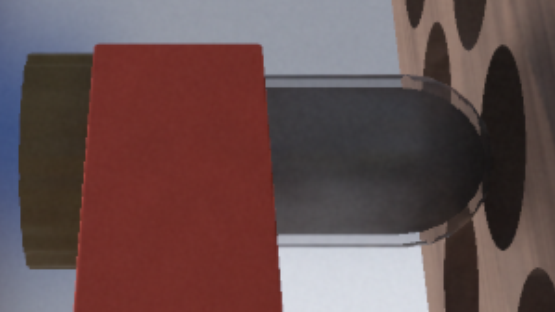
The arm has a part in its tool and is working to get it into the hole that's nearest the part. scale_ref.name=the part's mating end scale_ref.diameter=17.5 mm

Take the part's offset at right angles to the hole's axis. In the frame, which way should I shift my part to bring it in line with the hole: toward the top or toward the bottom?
top
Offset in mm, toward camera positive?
-4.3 mm
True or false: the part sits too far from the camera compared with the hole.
True
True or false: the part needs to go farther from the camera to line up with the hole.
False
